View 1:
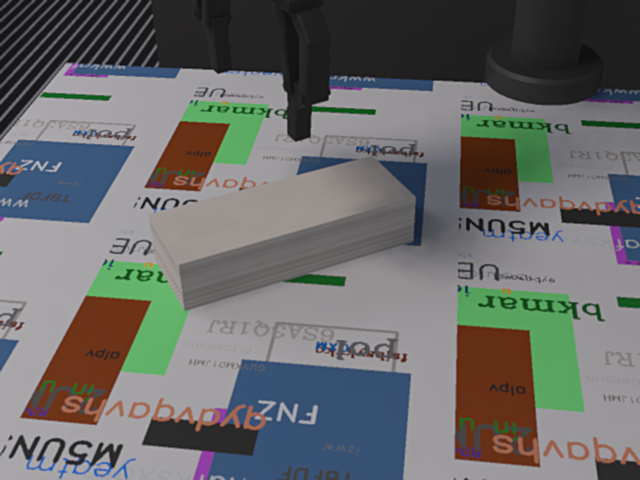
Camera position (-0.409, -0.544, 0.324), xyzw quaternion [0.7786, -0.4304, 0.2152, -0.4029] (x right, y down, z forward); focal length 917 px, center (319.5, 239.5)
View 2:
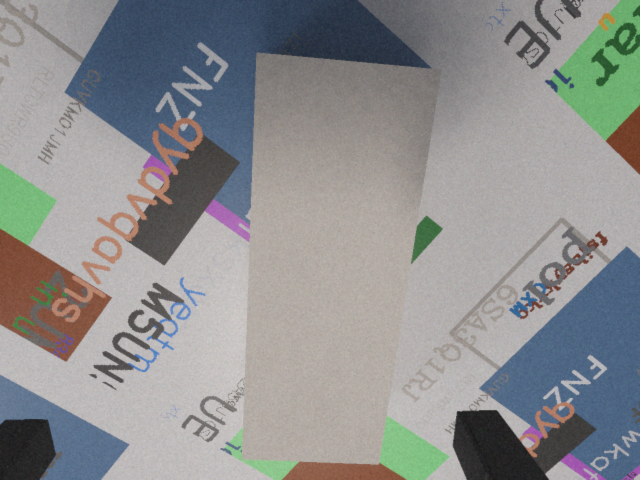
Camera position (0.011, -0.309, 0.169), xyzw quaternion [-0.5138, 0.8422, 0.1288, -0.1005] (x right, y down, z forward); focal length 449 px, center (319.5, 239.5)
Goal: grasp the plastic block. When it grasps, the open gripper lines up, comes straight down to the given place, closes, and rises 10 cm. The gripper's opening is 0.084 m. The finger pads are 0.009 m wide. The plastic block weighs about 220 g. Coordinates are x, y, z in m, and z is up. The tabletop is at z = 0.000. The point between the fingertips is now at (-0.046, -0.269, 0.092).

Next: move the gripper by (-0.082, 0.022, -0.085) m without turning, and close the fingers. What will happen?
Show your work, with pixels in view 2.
Open fingertips: (228, 446) and (415, 442)
Their height above the table: 0.007 m
Way in: clear.
Between the pads: nothing. They close 0.008 m to the side of it.
Answer: The fingers miss it, and close on air.
